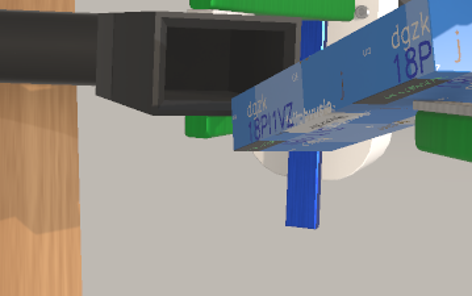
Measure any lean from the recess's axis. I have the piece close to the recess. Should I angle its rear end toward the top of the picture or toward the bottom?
Bottom

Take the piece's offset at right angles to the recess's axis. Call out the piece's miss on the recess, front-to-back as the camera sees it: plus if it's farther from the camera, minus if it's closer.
+14.6 mm

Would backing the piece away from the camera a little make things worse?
Yes

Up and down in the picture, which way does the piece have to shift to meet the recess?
Up

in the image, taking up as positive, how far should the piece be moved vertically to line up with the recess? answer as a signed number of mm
+11.2 mm

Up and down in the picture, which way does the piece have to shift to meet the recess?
Up
